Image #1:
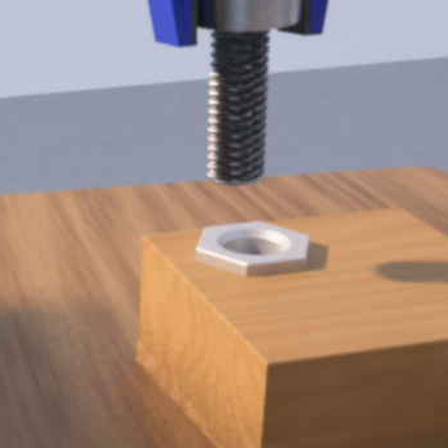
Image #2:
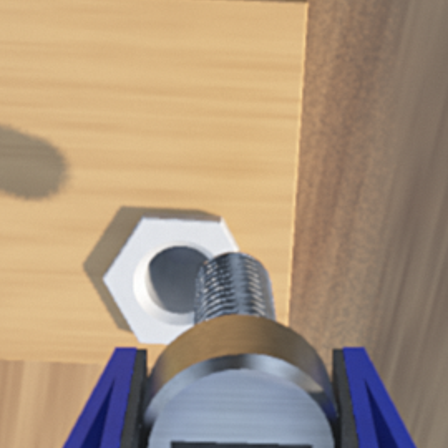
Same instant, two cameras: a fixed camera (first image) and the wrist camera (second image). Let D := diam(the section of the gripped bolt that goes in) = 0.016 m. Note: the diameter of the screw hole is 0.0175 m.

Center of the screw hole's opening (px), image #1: (253, 241)
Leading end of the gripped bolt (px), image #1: (235, 177)
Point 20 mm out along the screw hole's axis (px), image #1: (258, 176)
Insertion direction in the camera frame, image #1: [0.02, 0.90, 0.43]
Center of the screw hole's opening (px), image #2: (179, 283)
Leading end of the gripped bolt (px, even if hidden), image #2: (233, 285)
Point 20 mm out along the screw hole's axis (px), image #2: (173, 323)
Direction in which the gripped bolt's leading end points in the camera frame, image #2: [-0.03, -0.18, 0.98]
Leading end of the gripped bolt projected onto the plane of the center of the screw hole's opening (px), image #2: (234, 239)
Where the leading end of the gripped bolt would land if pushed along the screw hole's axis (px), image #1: (230, 260)
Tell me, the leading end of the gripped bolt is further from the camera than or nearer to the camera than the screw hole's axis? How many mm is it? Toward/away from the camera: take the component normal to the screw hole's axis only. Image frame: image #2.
Nearer, 12.1 mm
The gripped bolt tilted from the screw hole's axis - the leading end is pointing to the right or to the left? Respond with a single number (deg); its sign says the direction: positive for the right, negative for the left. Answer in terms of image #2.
-2
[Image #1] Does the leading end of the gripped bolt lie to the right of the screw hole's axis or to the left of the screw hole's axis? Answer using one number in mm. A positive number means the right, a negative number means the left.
-6.3
